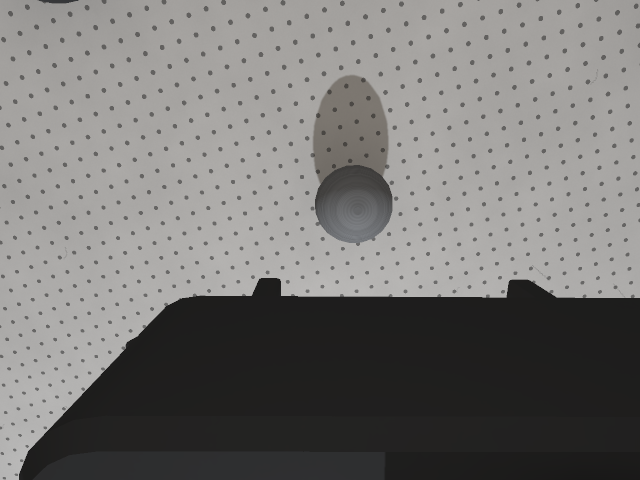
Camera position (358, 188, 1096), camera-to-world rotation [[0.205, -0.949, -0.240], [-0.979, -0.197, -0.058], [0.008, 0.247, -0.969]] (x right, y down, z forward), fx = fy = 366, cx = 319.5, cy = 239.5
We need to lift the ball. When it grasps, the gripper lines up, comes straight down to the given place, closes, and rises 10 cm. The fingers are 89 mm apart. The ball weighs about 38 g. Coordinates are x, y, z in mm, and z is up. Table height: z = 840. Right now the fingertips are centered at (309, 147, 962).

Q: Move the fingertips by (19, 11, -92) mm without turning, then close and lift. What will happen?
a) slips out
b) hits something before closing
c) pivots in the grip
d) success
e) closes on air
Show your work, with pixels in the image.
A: Open fingertips: (282, 205) and (425, 206)
Their height above the table: 30 mm
Way in: clear.
The fingers overlap it by 19 mm from their tips.
Width at the pads: 47 mm
Once gripped, the pads press on it about 10° from head-on.
Weight: about 38 g
Center of mass: (353, 204), 0 mm horizontally from the middle of where it's gripped
The pads can hold that.
Answer: d
